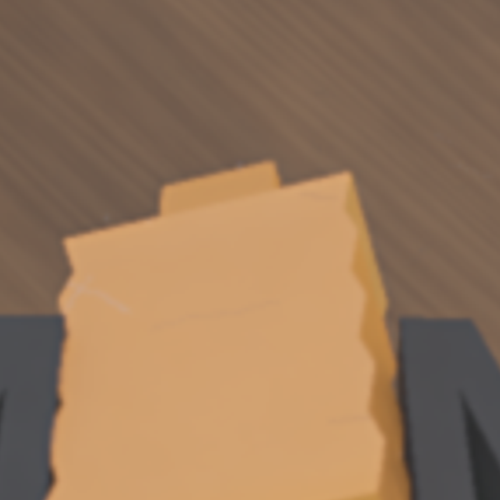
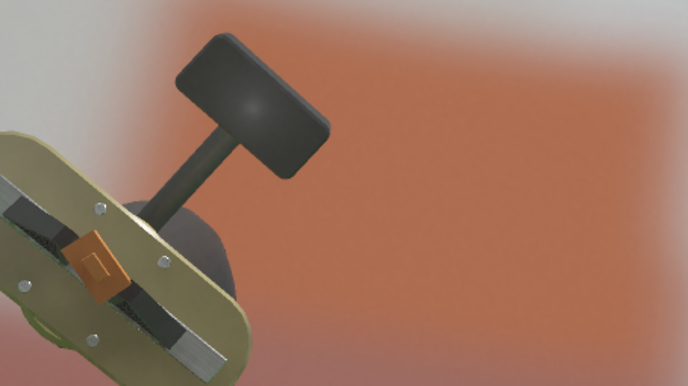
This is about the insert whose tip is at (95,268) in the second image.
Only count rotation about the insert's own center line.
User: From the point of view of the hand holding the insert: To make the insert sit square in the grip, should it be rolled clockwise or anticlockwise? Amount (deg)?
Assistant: Clockwise, 15°
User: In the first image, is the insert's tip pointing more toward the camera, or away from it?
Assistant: Away
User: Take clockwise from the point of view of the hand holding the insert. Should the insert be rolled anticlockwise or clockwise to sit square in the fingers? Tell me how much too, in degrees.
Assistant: Clockwise, 15°
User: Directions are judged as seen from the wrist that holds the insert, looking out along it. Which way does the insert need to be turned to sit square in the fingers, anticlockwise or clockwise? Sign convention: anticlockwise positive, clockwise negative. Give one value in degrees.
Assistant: -15
